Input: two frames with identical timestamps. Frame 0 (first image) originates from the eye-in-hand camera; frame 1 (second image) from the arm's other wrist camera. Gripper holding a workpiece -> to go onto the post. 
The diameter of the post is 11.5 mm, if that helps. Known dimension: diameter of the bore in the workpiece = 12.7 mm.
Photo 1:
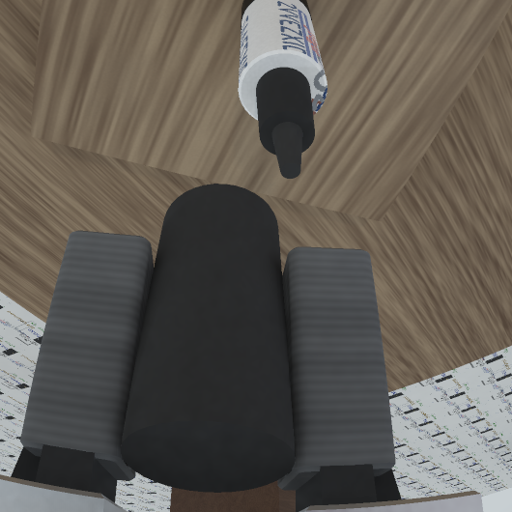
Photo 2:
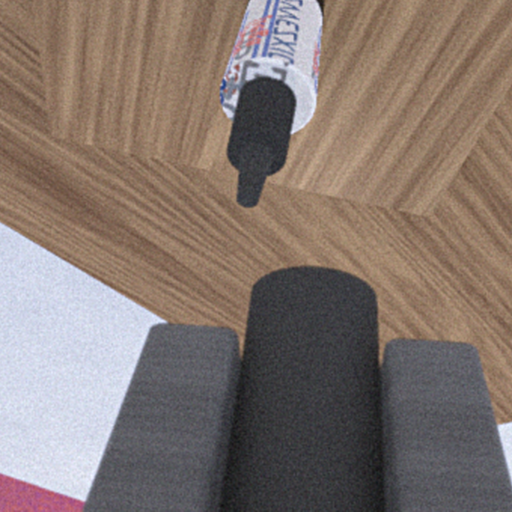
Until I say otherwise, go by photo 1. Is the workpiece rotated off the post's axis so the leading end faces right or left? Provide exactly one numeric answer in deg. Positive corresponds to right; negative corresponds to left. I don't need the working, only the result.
-1
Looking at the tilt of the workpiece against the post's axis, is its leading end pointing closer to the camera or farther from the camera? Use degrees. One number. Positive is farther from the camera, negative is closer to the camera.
7
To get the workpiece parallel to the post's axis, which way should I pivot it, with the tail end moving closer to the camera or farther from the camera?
Farther
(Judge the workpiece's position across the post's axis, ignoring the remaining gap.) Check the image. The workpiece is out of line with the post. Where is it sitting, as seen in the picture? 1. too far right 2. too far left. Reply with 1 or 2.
2
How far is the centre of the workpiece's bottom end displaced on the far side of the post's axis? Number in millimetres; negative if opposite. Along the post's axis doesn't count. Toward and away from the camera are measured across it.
-2.0
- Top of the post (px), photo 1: [290, 171]
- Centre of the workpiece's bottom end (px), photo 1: [220, 230]
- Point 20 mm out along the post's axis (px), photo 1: [298, 262]
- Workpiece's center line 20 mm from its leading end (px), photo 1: [213, 340]
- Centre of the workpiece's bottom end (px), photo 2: [313, 296]
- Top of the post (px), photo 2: [247, 200]
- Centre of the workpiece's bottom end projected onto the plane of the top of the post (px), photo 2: [318, 208]
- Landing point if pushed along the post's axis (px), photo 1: [225, 162]
